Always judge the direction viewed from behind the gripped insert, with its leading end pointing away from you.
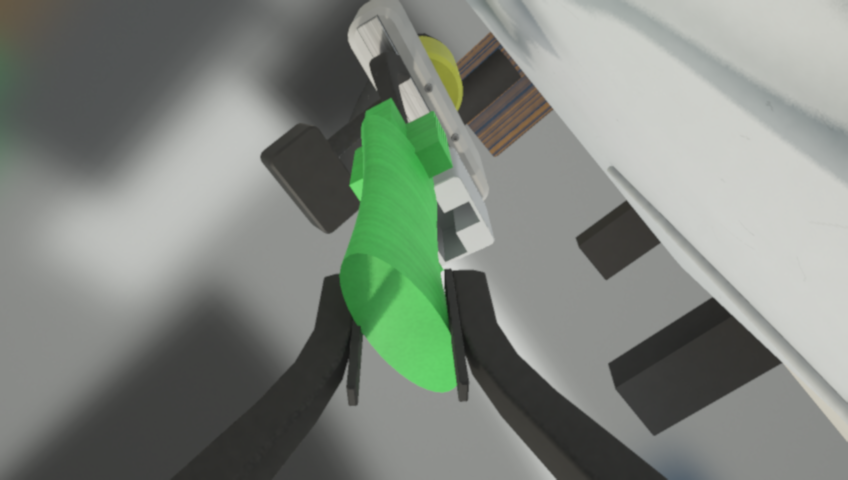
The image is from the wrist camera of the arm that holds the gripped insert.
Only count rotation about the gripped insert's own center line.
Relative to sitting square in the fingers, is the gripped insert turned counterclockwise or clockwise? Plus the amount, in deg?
26.8 degrees counterclockwise
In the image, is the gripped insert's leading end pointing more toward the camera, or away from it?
Away
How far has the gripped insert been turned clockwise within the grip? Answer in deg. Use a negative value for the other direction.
-26.8
